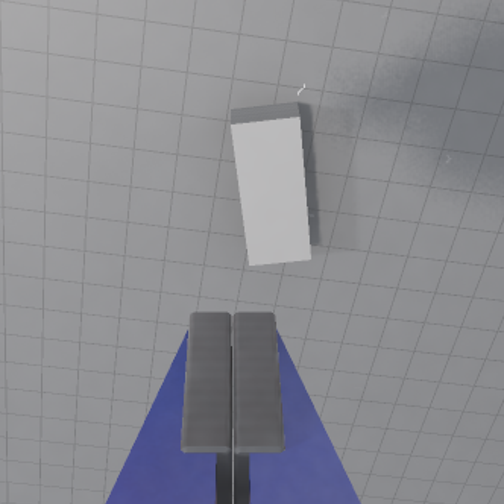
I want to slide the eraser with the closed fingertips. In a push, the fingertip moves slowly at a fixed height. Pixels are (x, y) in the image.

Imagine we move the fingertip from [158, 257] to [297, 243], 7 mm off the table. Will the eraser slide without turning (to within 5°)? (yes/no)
no
